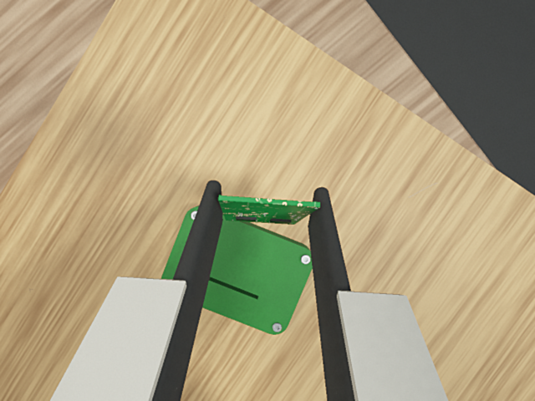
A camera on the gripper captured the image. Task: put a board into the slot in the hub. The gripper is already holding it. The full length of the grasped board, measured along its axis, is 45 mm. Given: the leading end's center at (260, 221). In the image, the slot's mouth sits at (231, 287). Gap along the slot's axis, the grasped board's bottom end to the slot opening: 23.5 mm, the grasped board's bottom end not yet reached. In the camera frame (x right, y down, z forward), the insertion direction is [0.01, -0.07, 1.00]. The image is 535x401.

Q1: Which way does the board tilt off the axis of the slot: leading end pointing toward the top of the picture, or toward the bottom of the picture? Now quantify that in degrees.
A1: Down, 16°
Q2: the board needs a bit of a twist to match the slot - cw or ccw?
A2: cw
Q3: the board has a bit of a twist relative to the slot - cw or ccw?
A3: ccw
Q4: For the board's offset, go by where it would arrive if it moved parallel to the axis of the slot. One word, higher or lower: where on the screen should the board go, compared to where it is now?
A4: lower
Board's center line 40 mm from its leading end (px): (268, 204)
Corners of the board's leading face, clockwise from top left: (226, 217), (294, 221), (294, 224), (225, 220)
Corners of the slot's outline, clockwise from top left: (204, 274), (259, 296), (257, 299), (203, 278)
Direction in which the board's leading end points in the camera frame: [-0.08, 0.21, 0.97]
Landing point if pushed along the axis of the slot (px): (261, 214)
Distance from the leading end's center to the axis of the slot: 43 mm
